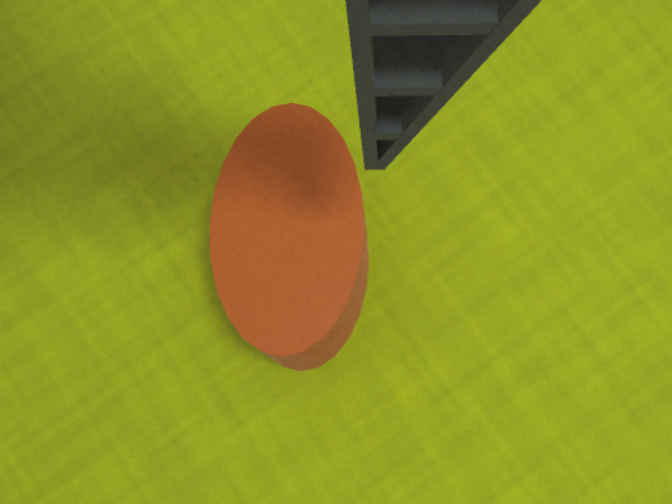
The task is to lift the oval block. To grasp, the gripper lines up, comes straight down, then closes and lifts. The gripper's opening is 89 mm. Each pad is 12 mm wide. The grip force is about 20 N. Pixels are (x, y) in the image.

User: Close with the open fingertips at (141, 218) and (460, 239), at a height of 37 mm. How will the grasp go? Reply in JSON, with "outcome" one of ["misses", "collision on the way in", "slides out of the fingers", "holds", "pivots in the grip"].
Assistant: {"outcome": "holds"}
